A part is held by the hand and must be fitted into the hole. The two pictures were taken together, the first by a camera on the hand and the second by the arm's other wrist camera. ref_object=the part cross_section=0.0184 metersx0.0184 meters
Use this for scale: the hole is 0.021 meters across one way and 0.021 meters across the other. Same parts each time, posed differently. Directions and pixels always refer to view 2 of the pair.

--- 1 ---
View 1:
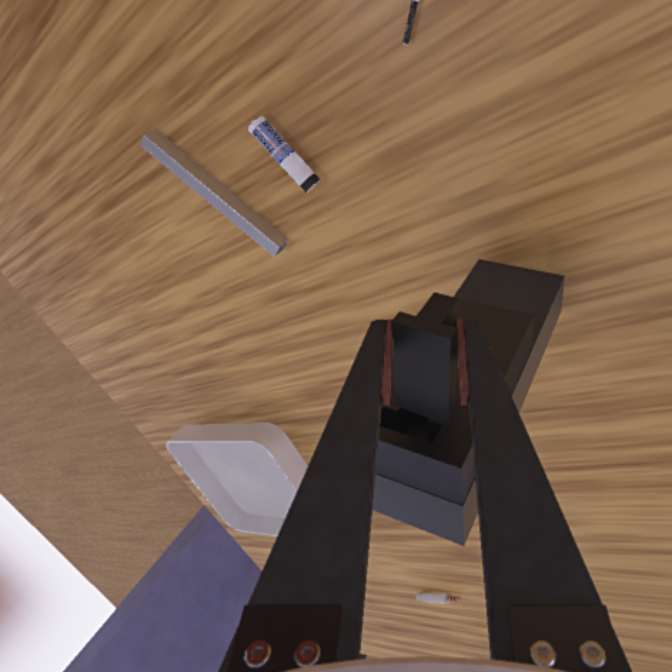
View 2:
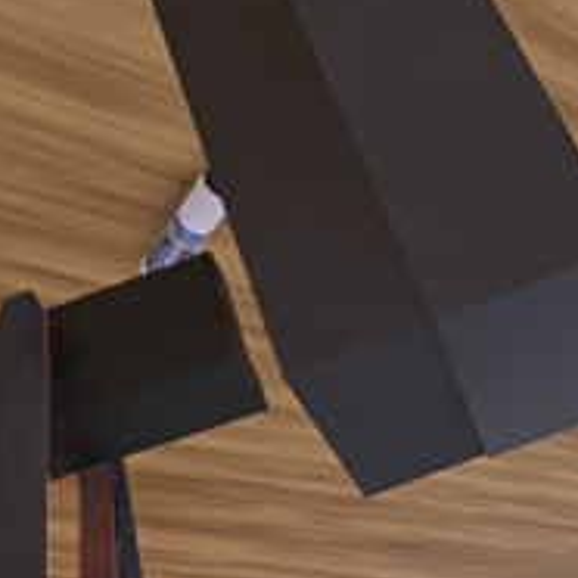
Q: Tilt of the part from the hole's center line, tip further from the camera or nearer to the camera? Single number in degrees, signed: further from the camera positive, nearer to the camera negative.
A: 1

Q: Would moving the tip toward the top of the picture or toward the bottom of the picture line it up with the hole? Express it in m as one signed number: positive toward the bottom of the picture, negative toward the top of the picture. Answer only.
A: 0.005

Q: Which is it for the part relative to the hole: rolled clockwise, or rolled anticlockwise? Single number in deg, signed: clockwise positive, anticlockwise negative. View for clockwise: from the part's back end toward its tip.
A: 1

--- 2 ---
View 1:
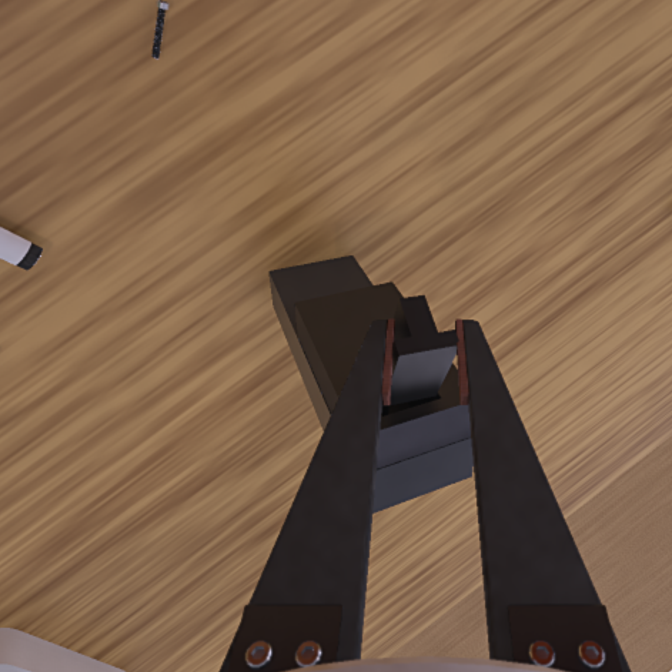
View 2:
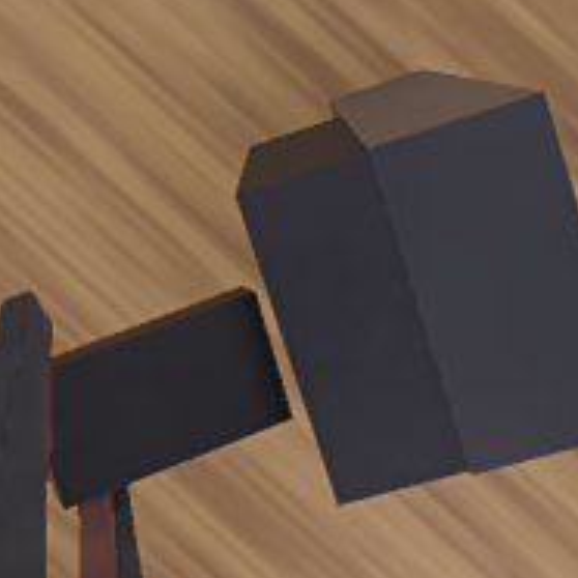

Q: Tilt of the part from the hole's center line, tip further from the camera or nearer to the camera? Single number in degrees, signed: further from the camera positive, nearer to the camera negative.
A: 22

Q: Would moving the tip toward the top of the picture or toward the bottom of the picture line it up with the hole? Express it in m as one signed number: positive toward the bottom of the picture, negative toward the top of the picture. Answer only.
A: 0.000

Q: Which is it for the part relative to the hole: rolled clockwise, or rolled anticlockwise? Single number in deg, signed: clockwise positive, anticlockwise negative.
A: 5
